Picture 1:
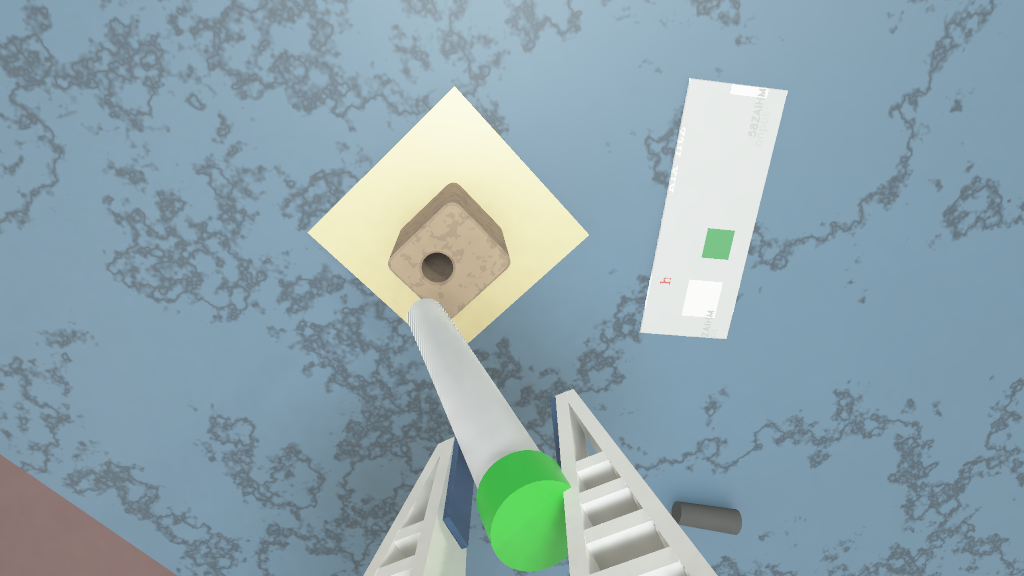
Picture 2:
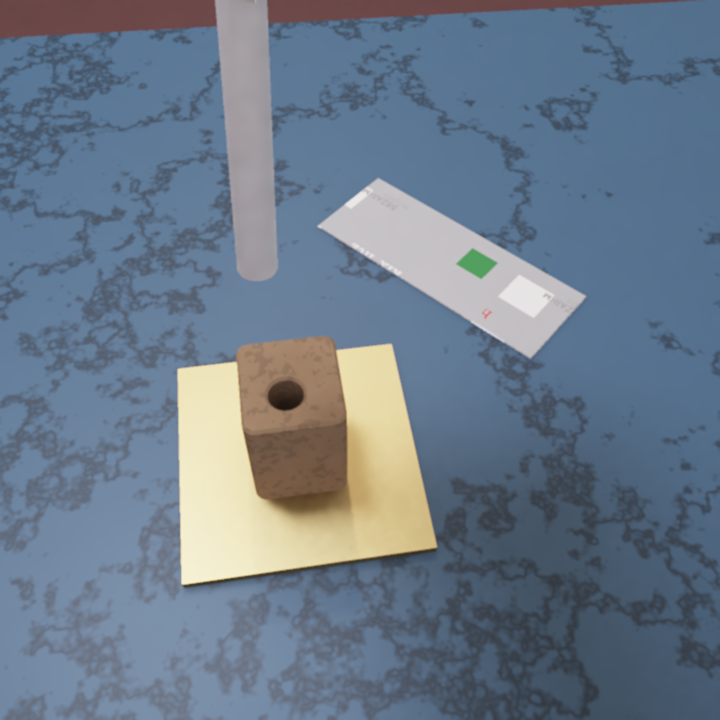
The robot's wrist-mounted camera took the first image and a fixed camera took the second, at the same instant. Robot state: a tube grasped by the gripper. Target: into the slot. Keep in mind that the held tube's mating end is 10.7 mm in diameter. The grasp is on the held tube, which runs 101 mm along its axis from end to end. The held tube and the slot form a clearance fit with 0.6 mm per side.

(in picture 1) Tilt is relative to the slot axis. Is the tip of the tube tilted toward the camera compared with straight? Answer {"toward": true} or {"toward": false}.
{"toward": false}

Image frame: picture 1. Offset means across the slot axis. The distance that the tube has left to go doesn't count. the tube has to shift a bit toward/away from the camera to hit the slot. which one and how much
away, 3.4 mm

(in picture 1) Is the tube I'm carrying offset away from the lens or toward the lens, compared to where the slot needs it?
It's offset toward the lens.

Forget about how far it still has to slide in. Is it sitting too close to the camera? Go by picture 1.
Yes

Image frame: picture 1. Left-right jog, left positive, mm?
-1.7 mm

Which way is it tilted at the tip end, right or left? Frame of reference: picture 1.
left

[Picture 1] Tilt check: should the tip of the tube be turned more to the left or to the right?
right

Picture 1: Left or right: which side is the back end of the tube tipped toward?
Right
